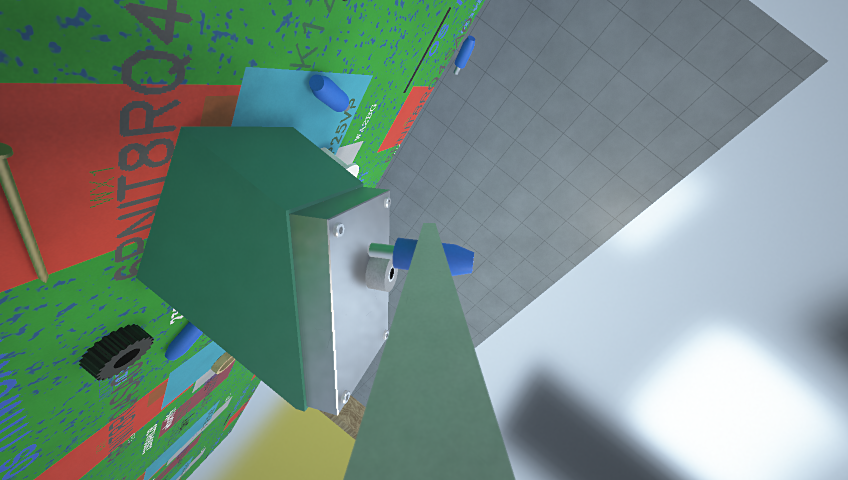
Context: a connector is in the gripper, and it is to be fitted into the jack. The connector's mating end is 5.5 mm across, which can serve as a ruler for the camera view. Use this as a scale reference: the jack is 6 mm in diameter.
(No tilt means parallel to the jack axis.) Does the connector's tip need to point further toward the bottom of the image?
No
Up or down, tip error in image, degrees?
Down 1.9°
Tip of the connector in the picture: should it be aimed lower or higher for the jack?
higher
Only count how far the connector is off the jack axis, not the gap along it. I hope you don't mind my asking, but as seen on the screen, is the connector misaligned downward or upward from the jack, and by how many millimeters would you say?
Upward, 8.6 mm
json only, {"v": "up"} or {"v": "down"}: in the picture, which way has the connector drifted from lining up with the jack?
{"v": "up"}
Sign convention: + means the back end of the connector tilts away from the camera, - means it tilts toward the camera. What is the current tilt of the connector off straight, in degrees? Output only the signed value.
+4.2
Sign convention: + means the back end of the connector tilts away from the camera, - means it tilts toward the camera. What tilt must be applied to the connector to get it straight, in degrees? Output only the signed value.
-4.2
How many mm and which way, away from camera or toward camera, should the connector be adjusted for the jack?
36.4 mm away from the camera.
